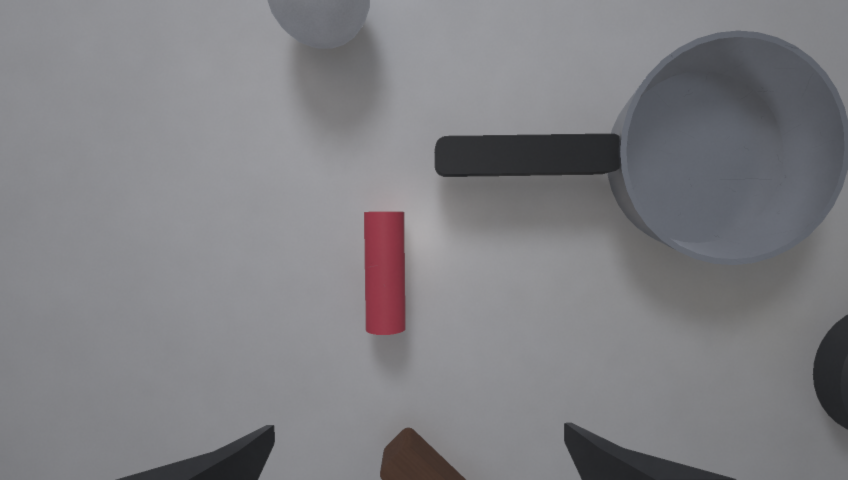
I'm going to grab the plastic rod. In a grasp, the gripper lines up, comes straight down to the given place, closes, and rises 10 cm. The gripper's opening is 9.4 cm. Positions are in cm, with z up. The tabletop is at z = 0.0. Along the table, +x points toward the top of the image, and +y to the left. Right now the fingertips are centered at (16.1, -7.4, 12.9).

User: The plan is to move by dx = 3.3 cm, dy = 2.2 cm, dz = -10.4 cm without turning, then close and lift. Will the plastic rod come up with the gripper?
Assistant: No.
